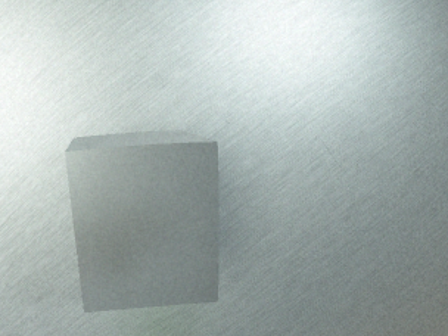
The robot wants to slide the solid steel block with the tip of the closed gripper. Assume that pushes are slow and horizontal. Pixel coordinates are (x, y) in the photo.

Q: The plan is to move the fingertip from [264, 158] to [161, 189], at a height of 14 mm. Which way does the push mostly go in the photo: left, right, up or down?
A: left

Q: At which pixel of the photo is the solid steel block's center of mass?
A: [138, 207]

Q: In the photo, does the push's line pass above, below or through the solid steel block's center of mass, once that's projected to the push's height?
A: Through it

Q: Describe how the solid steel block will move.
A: It slides along with almost no turn.
